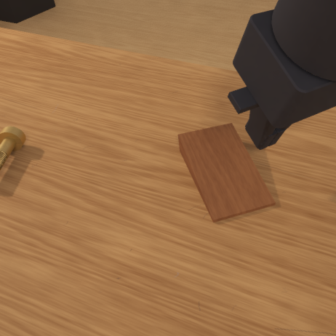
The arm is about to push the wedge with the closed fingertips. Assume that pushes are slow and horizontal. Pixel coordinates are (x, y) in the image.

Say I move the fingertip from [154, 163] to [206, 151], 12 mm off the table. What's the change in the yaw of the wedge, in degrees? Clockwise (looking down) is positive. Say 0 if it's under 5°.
9
